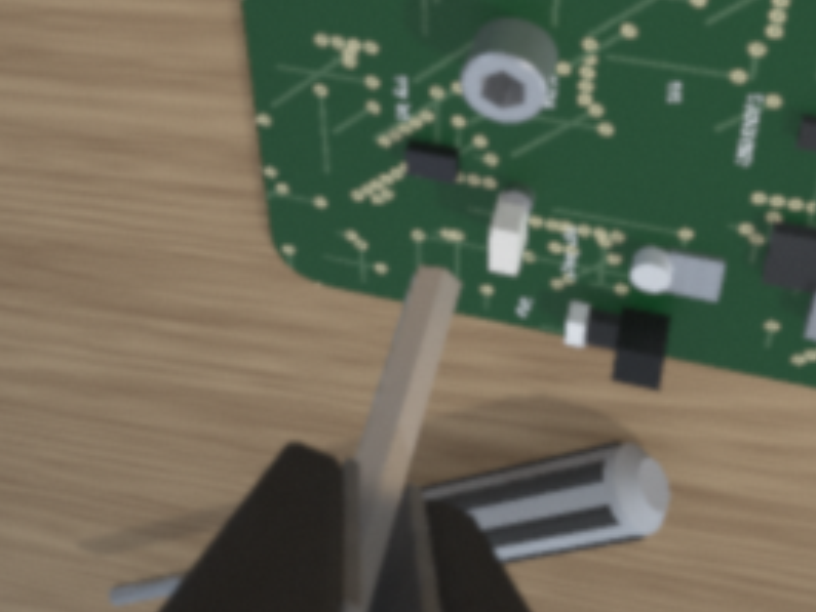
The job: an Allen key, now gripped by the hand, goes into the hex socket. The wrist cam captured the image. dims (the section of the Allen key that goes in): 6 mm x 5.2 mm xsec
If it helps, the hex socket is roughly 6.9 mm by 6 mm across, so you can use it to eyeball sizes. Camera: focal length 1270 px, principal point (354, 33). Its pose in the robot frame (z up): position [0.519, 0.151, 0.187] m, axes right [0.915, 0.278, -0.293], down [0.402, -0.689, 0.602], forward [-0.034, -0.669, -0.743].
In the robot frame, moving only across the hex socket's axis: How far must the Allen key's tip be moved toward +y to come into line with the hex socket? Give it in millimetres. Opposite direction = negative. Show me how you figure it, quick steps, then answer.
Move to the right ≈ 0.4 mm, along [0.99, 0.13, 0.00]
Move away from the viewer ≈ -3.9 mm, along [0.13, -0.99, 0.00]
y: 0.4 × 0.13 + -3.9 × -0.99 = 3.9 mm
Final answer: 3.9
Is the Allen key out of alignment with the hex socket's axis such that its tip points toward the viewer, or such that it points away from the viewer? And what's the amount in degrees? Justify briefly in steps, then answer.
If it were straight, the Allen key would be seen about 51° from end-on
It's seen about 58° from end-on
Its back end leans 58 - 51 = 7° away from the viewer, so its tip points toward the viewer
Final answer: toward, 7°
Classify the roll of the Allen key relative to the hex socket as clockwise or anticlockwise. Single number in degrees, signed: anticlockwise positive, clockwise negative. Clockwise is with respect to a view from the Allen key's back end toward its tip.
-20
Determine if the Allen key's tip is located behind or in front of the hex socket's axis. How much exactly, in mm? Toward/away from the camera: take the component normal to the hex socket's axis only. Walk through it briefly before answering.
Tip at (437, 278), hex socket at (502, 90)
Gap along the axis ≈ 30.4 mm
Pushed straight in, it lands at (492, 109)
Its miss has a component of 21.6 px away from the viewer
Scale that way ≈ 5.53 px/mm
Offset = 21.6 / 5.53 = 3.9 mm
Final answer: behind, 3.9 mm
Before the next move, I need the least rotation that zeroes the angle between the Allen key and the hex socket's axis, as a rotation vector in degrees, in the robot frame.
[-7, -2, 0]
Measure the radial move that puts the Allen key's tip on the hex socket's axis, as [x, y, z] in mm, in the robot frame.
[-0.1, 3.9, 0.0]
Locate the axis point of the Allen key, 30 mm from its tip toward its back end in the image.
(363, 522)
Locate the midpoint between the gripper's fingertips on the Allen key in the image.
(354, 542)
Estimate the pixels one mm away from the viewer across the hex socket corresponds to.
5.6
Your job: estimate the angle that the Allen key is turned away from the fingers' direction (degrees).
49°
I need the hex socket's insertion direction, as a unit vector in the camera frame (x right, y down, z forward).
[0.29, -0.60, 0.74]
